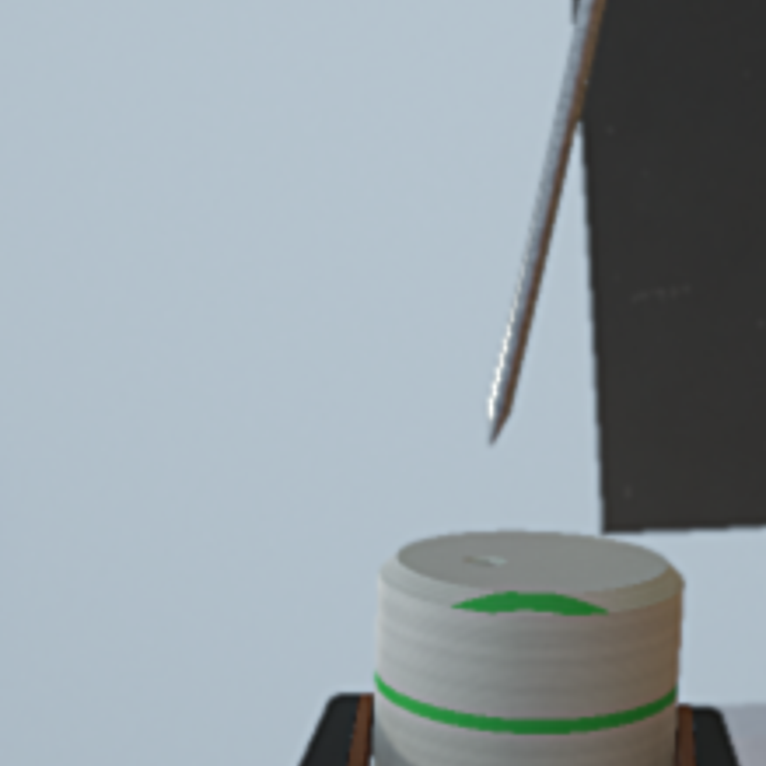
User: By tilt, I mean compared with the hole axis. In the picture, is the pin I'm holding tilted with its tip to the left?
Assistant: Yes

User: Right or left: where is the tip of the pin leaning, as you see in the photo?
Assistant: left

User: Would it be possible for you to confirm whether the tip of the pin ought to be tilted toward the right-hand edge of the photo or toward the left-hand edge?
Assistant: It ought to be tilted toward the right-hand edge.

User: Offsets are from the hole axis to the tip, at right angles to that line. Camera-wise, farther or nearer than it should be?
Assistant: Nearer

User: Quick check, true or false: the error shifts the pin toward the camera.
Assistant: True

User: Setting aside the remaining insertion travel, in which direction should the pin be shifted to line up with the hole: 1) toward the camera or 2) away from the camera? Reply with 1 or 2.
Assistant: 2
